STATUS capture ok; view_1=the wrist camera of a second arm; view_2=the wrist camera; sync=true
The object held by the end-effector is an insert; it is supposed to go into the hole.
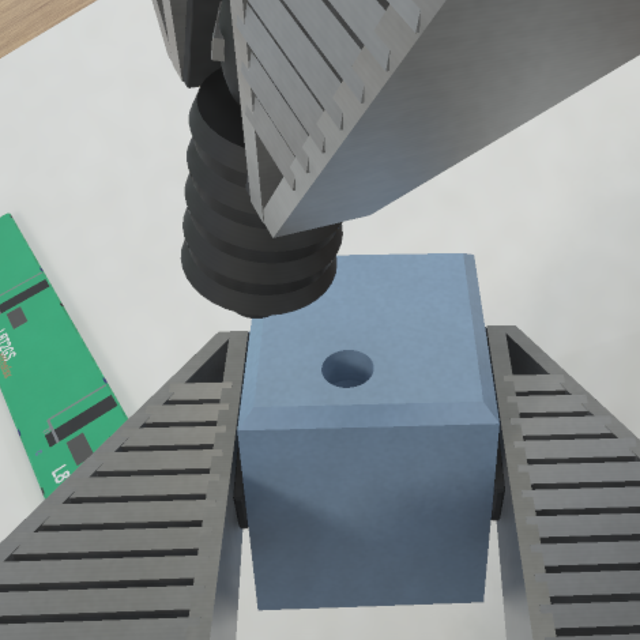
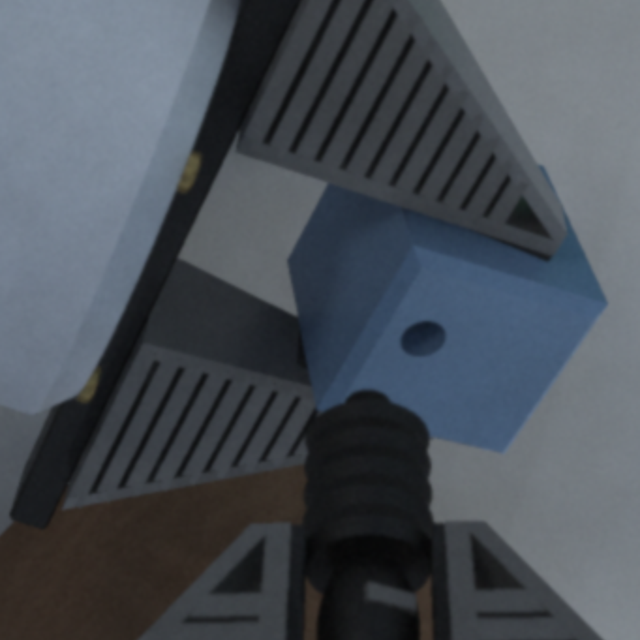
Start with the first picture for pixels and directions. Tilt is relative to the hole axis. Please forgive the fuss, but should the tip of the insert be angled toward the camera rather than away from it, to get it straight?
Yes
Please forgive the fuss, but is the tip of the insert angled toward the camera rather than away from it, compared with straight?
No
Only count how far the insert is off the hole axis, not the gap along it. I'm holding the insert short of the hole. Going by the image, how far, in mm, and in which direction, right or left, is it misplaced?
8.9 mm, left
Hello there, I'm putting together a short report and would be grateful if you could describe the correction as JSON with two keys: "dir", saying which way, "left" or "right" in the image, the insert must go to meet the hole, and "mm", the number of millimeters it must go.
{"dir": "right", "mm": 8.9}
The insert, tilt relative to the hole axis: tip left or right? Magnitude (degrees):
9° left
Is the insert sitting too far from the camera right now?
No
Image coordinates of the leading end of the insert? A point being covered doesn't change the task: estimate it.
[255, 297]
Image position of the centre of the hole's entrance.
[347, 368]
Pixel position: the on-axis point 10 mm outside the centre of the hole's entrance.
[346, 304]
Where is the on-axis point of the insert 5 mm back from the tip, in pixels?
[260, 257]
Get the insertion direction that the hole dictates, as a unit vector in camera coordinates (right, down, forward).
[-0.02, 0.84, 0.54]
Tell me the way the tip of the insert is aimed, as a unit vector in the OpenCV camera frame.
[-0.18, 0.77, 0.61]
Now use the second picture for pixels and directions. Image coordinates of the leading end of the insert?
[367, 404]
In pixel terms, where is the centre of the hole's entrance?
[423, 339]
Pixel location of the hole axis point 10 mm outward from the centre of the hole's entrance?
[438, 390]
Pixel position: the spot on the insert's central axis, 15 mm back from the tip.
[368, 515]
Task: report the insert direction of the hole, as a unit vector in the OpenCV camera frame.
[-0.20, -0.62, 0.76]
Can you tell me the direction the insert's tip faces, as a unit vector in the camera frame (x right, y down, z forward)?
[-0.04, -0.70, 0.71]
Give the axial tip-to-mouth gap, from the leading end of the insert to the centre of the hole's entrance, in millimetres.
26.0
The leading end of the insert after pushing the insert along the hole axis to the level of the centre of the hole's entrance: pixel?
[333, 262]
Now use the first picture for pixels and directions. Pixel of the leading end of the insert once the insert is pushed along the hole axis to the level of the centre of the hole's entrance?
[272, 487]
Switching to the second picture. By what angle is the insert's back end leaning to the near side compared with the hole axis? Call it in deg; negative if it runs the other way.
-4
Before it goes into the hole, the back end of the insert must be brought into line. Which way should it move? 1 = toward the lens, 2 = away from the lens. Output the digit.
1
